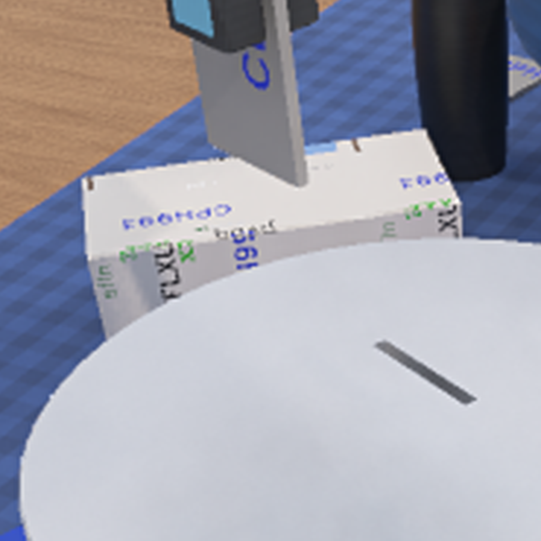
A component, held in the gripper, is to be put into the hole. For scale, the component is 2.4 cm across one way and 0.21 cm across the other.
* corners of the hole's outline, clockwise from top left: [372, 345], [384, 339], [478, 399], [465, 405]
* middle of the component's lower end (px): [257, 164]
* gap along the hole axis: 28 mm
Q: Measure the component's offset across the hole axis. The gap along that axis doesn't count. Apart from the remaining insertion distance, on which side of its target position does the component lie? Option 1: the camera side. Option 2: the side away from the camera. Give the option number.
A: 2
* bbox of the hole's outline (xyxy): [372, 339, 478, 405]
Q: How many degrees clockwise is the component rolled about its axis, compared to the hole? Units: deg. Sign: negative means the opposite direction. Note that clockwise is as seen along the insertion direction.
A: -3
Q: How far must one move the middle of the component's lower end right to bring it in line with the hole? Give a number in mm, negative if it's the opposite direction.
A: 22
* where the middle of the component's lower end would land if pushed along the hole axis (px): [281, 321]
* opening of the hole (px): [423, 371]
